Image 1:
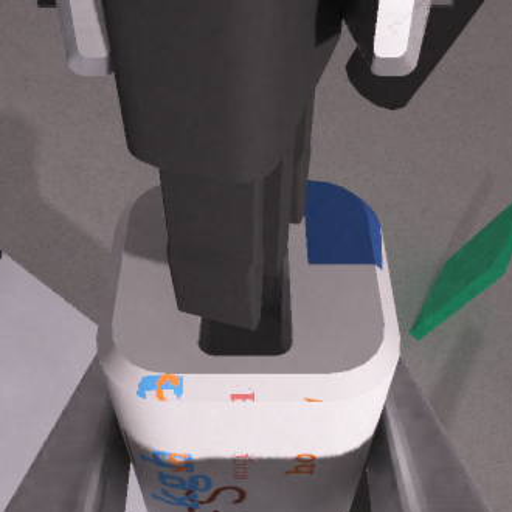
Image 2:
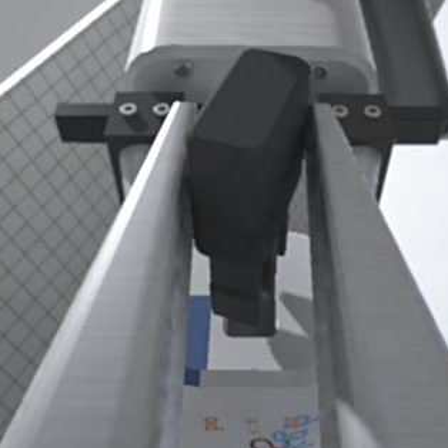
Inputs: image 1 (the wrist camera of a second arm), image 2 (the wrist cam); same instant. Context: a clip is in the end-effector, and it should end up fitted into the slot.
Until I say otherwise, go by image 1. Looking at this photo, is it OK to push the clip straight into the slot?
No. Roll the clip 19 deg counterclockwise, as seen from its rear end. Then slide it straight in.
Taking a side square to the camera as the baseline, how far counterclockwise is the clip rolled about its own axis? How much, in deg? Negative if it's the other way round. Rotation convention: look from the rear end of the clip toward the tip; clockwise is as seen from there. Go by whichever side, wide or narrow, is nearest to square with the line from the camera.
-19
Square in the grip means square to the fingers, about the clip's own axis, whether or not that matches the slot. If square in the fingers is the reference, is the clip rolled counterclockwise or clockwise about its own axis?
clockwise
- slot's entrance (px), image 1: (245, 277)
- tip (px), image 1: (244, 259)
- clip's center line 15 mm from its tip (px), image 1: (243, 120)
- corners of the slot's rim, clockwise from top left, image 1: (204, 212), (286, 212), (293, 356), (196, 356)
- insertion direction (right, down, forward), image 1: [0.00, 0.58, 0.82]
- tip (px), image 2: (251, 279)
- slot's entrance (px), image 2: (250, 286)
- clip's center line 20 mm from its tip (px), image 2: (251, 195)
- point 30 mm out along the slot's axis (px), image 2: (251, 153)
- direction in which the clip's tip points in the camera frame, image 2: [-0.02, 0.76, 0.65]
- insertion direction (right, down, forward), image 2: [-0.02, 0.76, 0.65]
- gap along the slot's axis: 2 mm
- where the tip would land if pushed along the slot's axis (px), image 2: (251, 288)
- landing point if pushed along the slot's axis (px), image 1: (244, 275)
